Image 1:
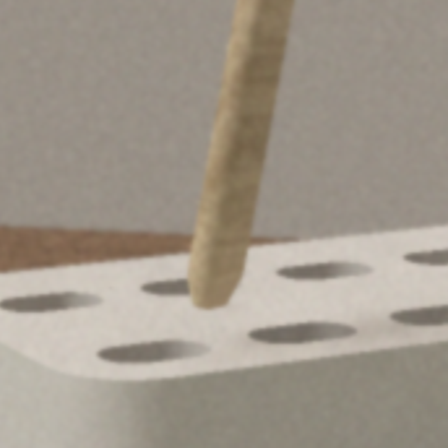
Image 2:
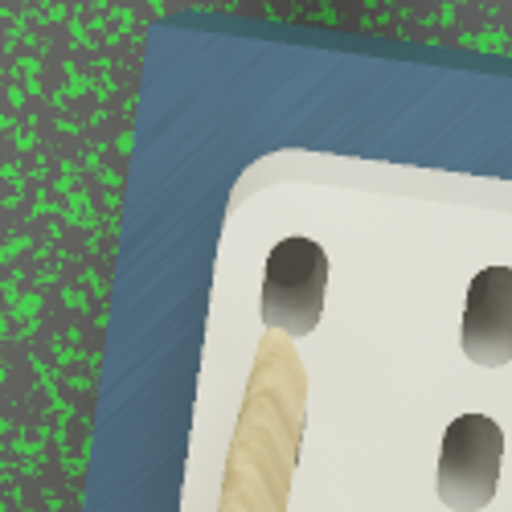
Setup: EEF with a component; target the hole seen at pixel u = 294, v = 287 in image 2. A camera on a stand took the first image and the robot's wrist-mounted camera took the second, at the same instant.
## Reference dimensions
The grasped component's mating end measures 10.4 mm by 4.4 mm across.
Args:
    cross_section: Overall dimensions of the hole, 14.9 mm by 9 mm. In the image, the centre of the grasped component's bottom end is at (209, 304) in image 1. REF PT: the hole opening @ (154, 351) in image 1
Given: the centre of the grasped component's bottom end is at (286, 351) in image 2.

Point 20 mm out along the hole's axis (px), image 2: (295, 321)
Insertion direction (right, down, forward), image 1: [-0.02, 0.99, 0.11]
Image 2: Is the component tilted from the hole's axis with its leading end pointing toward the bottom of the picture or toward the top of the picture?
Up
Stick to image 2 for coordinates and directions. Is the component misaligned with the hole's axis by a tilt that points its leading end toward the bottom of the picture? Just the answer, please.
No
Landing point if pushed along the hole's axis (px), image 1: (208, 344)
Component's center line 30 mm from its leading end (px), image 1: (252, 71)
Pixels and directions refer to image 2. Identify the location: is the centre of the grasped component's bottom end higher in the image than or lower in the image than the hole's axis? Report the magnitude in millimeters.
Lower, 8 mm
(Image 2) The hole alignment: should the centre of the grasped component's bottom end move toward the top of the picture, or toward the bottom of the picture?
Up
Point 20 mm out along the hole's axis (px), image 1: (156, 193)
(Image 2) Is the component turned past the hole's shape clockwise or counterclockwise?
counterclockwise
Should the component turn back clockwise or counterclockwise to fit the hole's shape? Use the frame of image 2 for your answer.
clockwise
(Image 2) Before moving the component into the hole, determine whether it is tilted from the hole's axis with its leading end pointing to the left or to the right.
Right
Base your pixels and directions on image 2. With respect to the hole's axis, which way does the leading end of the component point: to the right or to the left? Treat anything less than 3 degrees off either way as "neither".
Right
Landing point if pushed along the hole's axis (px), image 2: (286, 341)
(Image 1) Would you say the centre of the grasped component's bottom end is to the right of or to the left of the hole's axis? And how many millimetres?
Right, 7 mm
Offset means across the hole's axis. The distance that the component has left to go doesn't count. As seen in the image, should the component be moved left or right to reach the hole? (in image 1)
Left
